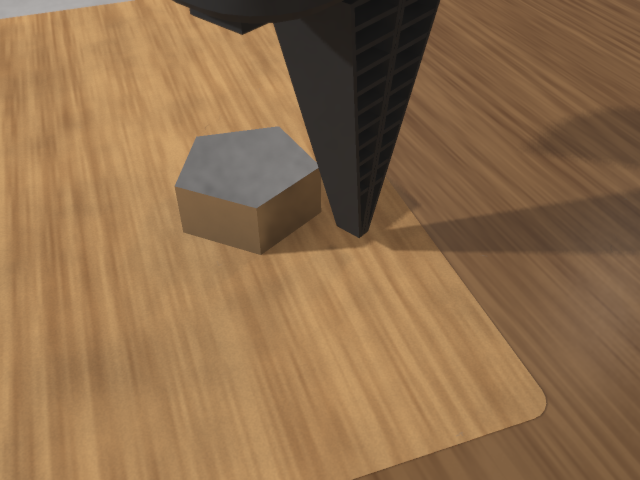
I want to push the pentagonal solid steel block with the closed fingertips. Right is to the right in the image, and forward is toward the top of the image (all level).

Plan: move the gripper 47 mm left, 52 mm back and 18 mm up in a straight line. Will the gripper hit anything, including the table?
No.
